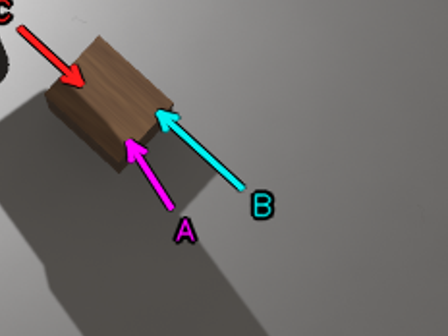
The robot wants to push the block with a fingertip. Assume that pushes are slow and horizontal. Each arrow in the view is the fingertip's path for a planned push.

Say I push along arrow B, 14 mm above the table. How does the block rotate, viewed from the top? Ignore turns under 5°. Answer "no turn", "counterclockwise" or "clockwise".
counterclockwise
